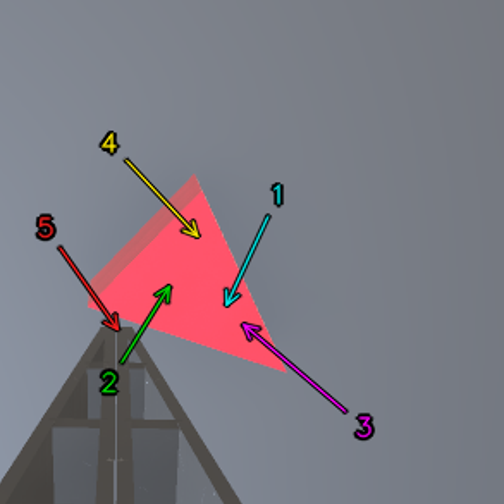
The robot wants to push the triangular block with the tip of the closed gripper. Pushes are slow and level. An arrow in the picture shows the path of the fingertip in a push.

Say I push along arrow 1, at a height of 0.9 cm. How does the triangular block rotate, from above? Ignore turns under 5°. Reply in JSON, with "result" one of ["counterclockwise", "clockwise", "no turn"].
{"result": "clockwise"}
